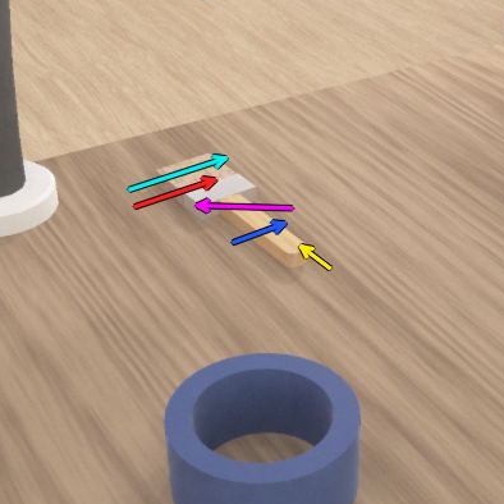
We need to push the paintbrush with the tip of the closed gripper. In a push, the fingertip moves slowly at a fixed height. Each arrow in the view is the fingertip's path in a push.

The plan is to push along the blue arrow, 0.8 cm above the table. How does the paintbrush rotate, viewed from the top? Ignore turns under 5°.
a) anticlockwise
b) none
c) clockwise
a
